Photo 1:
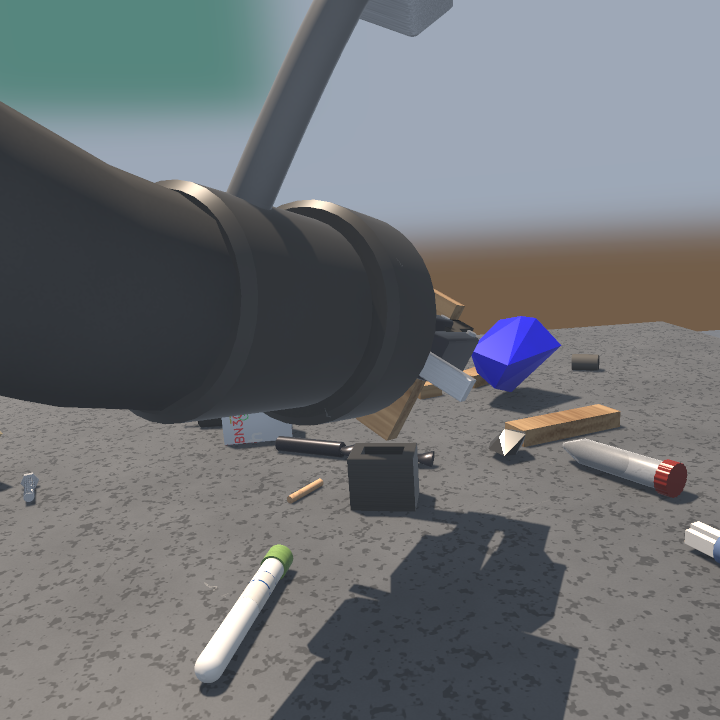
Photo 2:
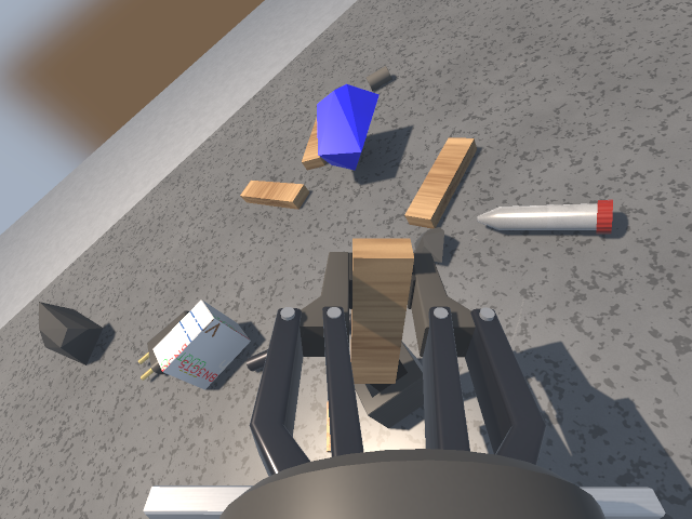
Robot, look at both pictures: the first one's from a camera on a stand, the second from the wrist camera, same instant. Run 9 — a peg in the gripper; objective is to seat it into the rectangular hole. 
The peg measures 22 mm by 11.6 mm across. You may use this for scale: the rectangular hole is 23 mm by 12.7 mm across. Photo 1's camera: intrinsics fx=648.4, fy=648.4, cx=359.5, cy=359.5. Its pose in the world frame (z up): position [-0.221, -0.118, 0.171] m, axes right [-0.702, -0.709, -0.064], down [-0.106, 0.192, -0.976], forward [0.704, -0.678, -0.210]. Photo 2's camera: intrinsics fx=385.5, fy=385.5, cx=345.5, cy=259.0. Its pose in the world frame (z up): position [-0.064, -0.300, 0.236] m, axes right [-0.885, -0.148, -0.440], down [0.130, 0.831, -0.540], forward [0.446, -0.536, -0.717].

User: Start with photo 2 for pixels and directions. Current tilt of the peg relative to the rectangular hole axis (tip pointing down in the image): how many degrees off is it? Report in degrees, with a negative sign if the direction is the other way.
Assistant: 13

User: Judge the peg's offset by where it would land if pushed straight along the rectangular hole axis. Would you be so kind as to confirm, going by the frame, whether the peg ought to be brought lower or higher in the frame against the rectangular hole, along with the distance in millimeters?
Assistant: Higher, 3.2 mm

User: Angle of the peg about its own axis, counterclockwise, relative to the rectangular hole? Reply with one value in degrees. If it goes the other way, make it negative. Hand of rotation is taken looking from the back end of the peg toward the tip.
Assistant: -23

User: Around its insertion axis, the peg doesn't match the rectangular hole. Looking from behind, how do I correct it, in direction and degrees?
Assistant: Counter-clockwise by 23°

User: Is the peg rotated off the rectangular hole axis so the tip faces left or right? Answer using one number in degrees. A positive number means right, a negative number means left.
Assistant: -26

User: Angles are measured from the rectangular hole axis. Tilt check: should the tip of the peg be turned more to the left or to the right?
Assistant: right

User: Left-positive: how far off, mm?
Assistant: 1.3 mm
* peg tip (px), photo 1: (376, 428)
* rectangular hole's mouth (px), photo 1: (382, 450)
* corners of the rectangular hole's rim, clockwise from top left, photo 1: (364, 446), (404, 446), (402, 454), (360, 454)
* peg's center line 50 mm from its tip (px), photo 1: (416, 348)
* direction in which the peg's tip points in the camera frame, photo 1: [-0.42, 0.87, 0.26]
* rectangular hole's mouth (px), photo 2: (384, 375)
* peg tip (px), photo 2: (372, 373)
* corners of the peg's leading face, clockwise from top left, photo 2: (350, 363), (393, 363), (395, 383), (350, 383)
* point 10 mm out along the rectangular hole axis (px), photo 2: (377, 369)
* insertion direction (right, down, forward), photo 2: [0.44, 0.54, 0.72]
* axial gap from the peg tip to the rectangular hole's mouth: 13.5 mm
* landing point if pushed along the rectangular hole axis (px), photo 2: (382, 381)
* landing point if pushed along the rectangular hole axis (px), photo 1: (377, 451)
